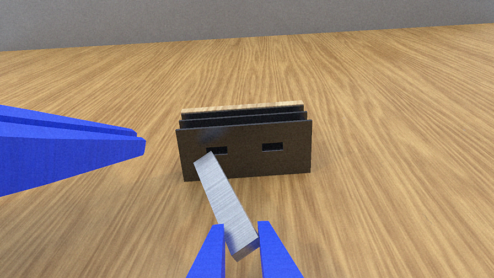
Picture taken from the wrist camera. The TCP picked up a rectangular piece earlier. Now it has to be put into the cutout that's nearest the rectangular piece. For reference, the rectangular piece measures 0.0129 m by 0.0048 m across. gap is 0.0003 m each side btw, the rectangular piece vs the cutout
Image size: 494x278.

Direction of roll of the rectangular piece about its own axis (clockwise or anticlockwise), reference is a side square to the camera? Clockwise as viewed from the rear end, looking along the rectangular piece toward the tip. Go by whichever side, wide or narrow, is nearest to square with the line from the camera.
Anticlockwise
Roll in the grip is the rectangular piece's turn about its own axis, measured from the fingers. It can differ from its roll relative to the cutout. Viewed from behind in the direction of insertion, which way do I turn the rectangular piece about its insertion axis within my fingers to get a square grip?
Clockwise
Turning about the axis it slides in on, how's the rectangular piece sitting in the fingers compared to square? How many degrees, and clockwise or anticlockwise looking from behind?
25 degrees anticlockwise
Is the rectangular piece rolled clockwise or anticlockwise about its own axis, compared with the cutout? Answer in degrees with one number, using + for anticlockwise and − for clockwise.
25
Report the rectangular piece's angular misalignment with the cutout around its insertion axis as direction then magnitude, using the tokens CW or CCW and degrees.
CCW 25
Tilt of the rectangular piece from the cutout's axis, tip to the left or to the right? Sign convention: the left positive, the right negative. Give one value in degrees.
16
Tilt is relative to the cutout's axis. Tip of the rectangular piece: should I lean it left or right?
Right.
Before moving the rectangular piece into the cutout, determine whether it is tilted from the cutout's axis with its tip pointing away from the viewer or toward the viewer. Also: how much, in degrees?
Away, 3 degrees
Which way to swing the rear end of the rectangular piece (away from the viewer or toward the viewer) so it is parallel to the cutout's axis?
Away
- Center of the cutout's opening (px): (216, 151)
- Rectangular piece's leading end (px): (204, 159)
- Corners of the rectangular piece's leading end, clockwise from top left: (193, 162), (211, 150), (215, 156), (197, 168)
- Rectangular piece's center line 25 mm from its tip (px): (214, 180)
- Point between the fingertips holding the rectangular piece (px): (241, 228)
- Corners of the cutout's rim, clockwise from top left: (205, 148), (226, 146), (227, 153), (206, 155)
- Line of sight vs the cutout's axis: 28 degrees
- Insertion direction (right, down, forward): [-0.03, -0.44, 0.90]
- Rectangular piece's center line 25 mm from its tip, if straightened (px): (201, 182)
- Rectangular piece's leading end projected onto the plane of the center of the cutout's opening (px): (205, 148)
